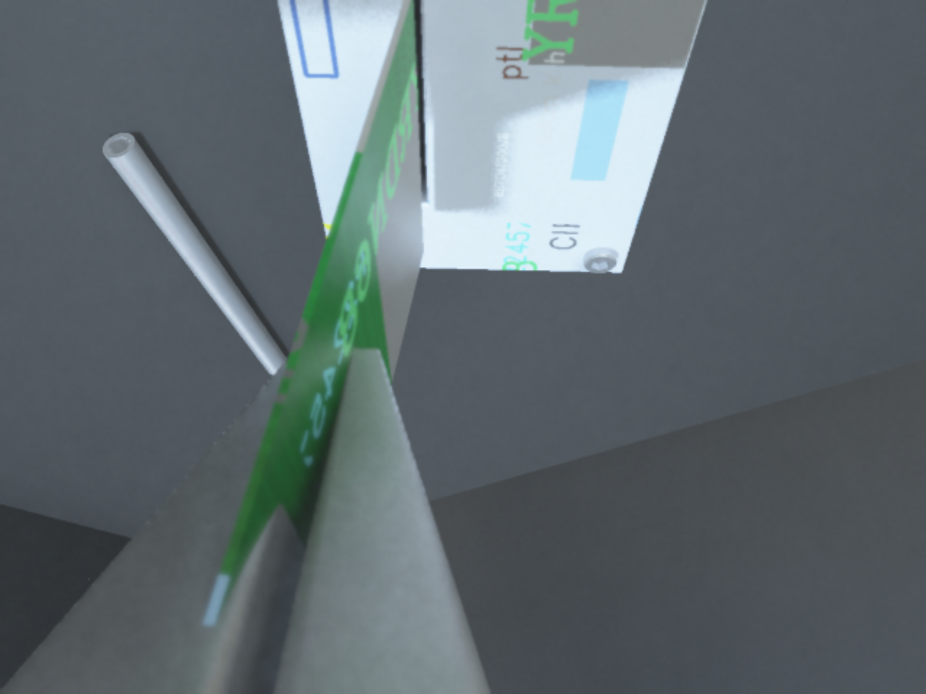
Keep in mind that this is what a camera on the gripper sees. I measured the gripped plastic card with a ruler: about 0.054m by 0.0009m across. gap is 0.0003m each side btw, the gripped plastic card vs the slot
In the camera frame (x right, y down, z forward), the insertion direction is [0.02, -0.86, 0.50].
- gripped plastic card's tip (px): (416, 144)
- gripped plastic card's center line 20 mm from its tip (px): (388, 247)
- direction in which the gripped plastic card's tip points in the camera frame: [0.17, -0.85, 0.50]

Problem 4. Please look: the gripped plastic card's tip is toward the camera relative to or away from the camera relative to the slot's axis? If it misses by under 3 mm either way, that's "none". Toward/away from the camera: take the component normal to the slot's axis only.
none

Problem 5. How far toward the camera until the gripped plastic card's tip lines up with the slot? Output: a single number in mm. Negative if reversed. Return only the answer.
2.0
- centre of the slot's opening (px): (419, 92)

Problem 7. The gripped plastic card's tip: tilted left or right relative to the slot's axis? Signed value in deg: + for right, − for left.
9

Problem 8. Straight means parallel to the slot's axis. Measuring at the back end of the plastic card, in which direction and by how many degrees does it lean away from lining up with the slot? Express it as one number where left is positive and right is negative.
+9°
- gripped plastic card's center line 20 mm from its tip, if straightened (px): (410, 249)
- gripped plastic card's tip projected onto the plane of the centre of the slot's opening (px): (419, 101)
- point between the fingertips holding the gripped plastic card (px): (342, 382)
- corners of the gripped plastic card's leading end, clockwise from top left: (406, 0), (413, 1), (423, 246), (419, 245)
